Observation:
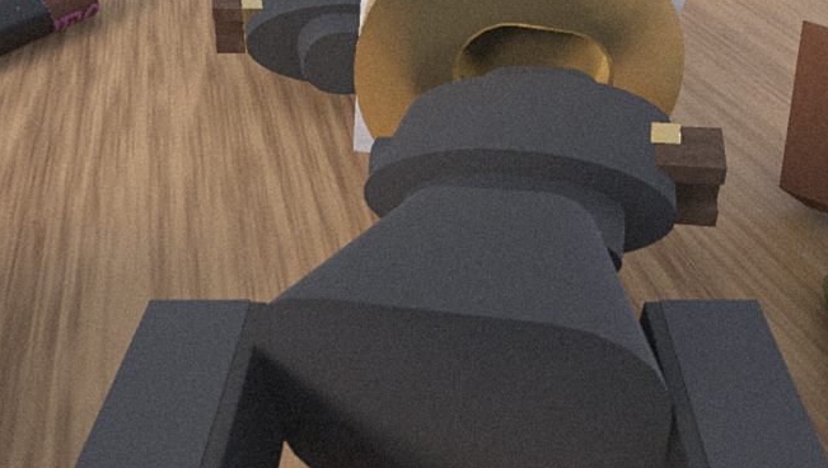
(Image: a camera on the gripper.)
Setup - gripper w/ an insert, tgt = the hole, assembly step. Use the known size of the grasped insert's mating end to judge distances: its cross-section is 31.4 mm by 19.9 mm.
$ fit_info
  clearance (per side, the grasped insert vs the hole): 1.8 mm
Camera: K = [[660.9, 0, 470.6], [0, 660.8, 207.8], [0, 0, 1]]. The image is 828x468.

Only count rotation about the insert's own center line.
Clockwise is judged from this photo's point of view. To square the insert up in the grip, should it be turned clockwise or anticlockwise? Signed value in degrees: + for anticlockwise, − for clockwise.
-5
